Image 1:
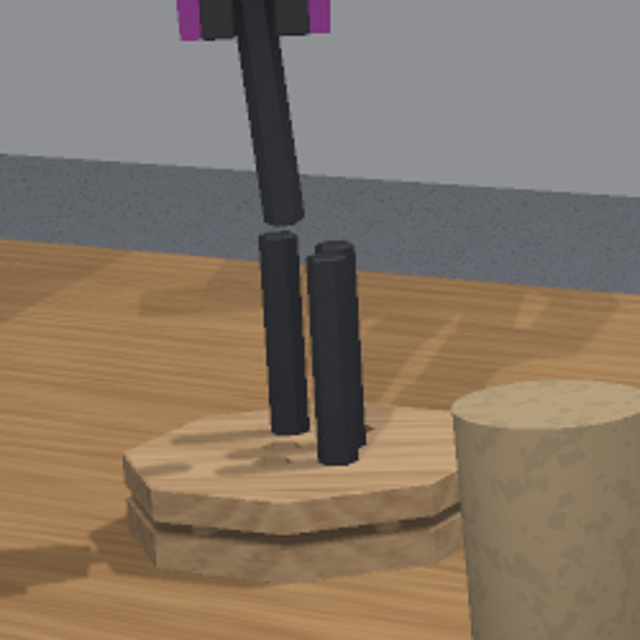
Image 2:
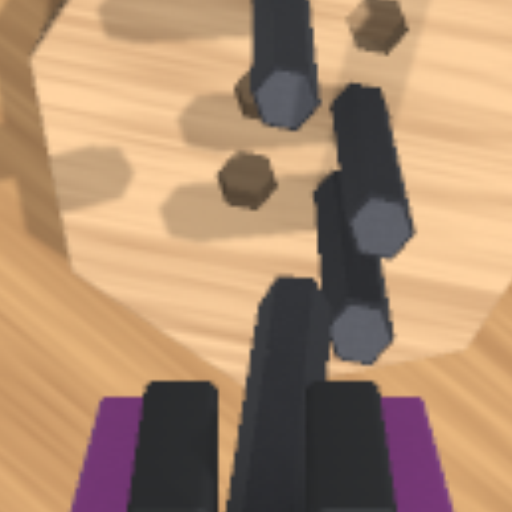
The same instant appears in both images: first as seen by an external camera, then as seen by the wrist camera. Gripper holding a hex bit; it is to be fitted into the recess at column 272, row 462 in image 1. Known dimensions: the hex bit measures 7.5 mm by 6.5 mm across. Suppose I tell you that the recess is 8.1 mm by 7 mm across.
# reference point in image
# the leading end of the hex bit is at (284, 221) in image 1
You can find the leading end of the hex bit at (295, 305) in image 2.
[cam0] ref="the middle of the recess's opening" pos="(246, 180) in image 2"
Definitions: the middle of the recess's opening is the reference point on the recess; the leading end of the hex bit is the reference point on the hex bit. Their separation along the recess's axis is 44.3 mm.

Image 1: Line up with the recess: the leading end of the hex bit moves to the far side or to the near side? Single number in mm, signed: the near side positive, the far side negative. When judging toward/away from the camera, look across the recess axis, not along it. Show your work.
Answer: Image 1: leading end at (284, 221), recess at (272, 462)
Image 2: leading end at (295, 305), recess at (246, 180)
Let g be the gap along the axis, d the offset away from image 1's camera, and s the offset to the right in image 1
s ≈ 5.2 mm
In image 1 it looks 43.6 mm out along the axis: 0.97 g + 0.26 d = 43.6
In image 2 it looks 11.8 mm out along the axis: 0.33 g - 0.94 d = 11.8
Solving: g = 44.2 mm, d = 2.9 mm
Final answer: 2.9
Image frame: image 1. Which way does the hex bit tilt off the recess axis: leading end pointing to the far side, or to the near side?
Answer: Far side
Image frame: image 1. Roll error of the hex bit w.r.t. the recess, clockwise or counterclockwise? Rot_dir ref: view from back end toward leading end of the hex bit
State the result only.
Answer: Counterclockwise
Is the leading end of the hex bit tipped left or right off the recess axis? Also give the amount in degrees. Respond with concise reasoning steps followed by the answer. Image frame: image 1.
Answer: Leading end at (284, 221)
30 mm back along its center line: (261, 62)
If it were straight, that would be at (274, 57)
The difference has a component of 13.3 px left
At about 5.6 px/mm, that's 13.3 / 5.6 = 2.4 mm
Its back end leans asin(2.4 / 30) = 5° that way, so its leading end points right
Final answer: Right, 5°
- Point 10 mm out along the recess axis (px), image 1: (268, 409)
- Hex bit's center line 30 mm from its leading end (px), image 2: (273, 494)
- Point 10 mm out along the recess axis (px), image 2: (246, 209)
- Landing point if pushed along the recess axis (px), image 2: (288, 156)
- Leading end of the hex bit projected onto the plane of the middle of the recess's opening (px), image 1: (299, 456)
